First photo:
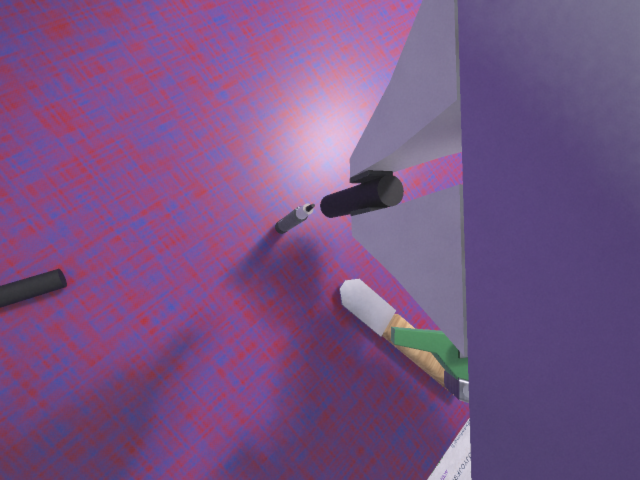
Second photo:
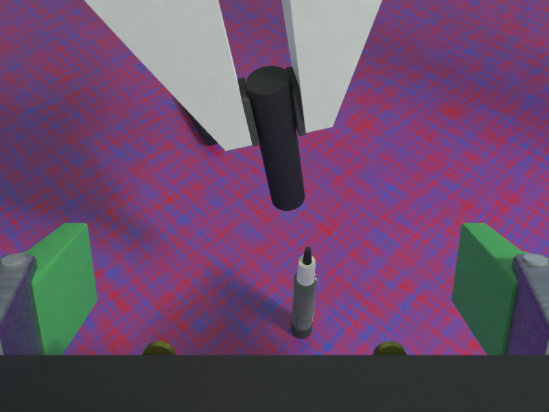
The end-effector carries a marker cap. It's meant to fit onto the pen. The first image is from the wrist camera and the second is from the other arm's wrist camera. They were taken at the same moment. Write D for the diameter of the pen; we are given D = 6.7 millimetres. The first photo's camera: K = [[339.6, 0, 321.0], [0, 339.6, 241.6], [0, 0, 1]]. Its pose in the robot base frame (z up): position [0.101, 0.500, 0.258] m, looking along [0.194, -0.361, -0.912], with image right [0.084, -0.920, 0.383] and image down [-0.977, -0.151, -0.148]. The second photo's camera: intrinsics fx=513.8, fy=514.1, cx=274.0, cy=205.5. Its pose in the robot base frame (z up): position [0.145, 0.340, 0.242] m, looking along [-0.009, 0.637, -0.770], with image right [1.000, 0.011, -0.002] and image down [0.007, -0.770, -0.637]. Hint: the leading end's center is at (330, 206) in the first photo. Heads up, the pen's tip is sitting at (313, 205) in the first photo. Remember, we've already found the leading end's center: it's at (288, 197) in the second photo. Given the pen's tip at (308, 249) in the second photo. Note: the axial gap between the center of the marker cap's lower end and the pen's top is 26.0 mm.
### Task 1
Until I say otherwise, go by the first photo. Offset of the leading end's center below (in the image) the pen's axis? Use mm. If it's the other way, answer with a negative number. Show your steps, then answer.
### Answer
Leading end at (330, 206), pen at (313, 205)
Gap along the axis ≈ 26.0 mm
Pushed straight on, it lands at (310, 218)
Its miss has a component of 13.4 px down in the image
Scale that way ≈ 1.85 px/mm
Offset = 13.4 / 1.85 = 7.2 mm
=> 7.2

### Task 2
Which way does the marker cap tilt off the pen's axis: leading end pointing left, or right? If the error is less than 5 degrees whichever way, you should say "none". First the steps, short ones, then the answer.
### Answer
Leading end at (330, 206)
30 mm back along its center line: (365, 197)
If it were straight, that would be at (363, 186)
The difference has a component of 2.4 px right
At about 2.37 px/mm, that's 2.4 / 2.37 = 1.0 mm
Its back end leans asin(1.0 / 30) = 2° that way, so its leading end points left
=> none

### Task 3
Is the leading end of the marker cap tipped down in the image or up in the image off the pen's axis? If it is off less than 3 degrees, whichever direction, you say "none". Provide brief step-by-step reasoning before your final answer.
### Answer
Leading end at (330, 206)
30 mm back along its center line: (365, 197)
If it were straight, that would be at (363, 186)
The difference has a component of 9.9 px down in the image
At about 2.58 px/mm, that's 9.9 / 2.58 = 3.8 mm
Its back end leans asin(3.8 / 30) = 7° that way, so its leading end points up in the image
=> Up
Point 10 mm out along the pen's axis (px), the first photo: (320, 200)
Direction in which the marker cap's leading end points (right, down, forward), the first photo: [-0.41, 0.02, 0.91]
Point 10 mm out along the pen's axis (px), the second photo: (309, 231)
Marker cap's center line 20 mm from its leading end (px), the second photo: (280, 154)
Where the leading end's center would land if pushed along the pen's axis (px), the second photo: (286, 246)
